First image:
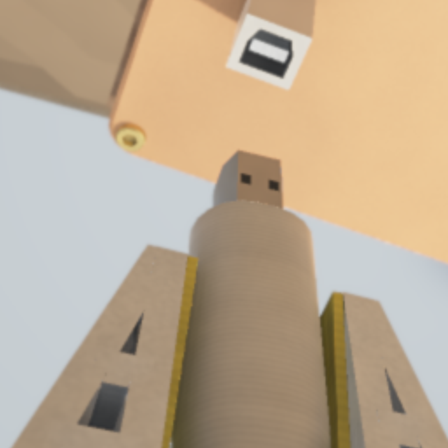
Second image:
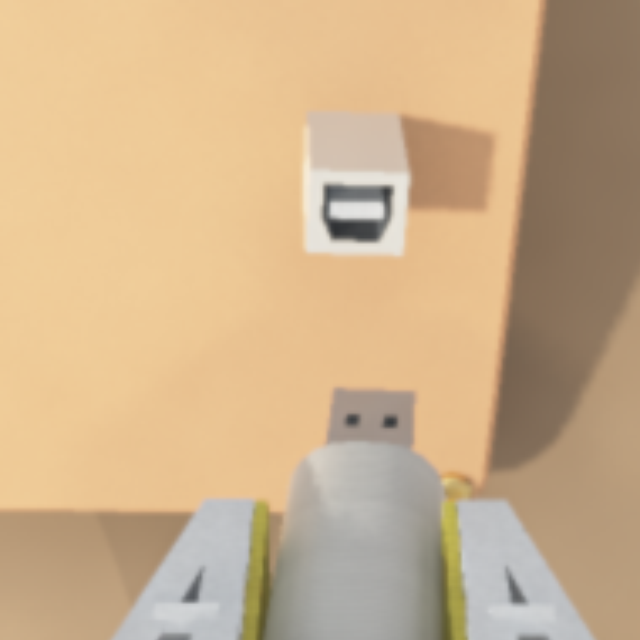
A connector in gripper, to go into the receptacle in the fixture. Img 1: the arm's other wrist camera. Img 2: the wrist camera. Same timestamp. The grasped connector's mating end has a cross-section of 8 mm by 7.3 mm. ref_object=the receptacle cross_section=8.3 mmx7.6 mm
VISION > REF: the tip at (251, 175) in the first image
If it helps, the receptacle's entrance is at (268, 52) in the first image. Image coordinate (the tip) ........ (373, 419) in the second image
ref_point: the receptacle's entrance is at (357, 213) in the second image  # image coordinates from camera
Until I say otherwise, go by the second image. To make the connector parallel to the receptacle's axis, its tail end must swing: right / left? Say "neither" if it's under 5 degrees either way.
Right

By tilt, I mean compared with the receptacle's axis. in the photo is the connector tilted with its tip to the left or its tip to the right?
right

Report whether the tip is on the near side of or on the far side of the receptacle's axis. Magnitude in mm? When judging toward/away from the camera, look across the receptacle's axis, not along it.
Far side, 3 mm

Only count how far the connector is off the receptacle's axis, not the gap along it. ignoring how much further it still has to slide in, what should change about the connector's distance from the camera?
make it closer

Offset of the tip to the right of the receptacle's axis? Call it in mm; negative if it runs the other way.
-1
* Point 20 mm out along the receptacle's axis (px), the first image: (257, 115)
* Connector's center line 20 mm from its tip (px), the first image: (251, 290)
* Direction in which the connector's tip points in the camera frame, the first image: [-0.06, -0.56, 0.83]
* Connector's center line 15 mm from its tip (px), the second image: (365, 513)
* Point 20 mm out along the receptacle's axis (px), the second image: (366, 299)
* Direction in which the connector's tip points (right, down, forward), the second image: [0.04, -0.49, 0.87]
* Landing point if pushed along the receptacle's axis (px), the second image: (354, 234)
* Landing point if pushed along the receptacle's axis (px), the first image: (274, 39)

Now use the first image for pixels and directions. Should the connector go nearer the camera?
No

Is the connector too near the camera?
Yes
